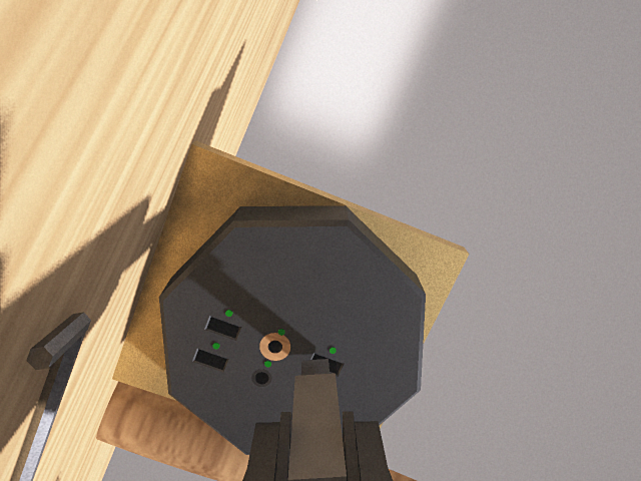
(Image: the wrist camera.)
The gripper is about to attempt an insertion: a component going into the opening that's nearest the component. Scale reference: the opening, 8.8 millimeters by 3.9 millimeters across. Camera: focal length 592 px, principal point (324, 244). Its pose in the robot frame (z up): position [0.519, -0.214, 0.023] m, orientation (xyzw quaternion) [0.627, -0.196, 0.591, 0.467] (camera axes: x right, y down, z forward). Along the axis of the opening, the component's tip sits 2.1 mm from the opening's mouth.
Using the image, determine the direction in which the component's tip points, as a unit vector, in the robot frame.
[0.67, -0.74, 0.06]
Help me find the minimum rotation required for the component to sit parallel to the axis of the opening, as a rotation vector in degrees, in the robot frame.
[2, 3, 8]
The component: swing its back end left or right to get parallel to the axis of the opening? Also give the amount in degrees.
0°
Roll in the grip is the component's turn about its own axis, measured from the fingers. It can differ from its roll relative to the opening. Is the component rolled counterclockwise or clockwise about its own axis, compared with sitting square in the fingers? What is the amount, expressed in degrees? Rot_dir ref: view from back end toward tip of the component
Counterclockwise, 3°
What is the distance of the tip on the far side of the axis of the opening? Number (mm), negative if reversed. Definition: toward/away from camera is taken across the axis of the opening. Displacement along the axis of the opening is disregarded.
-1.5
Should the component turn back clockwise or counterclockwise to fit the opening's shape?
clockwise
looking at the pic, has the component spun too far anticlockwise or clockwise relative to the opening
anticlockwise
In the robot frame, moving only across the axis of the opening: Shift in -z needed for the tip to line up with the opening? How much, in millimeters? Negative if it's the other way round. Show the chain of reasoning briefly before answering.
Move right ≈ 3.1 mm, along [0.25, 0.31, 0.92]
Move away from the camera ≈ 1.5 mm, along [-0.58, -0.71, 0.40]
z: 3.1 × 0.92 + 1.5 × 0.4 = 3.5 mm
Answer: -3.5
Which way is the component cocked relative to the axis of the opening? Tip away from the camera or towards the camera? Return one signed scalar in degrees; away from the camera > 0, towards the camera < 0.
9
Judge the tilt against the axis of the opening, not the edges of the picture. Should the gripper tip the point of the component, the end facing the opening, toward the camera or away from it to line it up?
Toward the camera
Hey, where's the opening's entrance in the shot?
(326, 364)
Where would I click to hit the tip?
(315, 364)
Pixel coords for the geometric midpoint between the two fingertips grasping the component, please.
(317, 434)
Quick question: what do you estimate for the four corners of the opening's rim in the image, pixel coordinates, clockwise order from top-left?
(314, 354), (342, 364), (337, 375), (309, 365)
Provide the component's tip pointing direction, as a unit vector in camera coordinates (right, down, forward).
[-0.02, -0.16, 0.99]
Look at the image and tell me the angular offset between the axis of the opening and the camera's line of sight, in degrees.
30°
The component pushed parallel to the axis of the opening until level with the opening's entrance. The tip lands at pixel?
(315, 360)
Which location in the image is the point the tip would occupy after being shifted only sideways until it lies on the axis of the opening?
(326, 368)
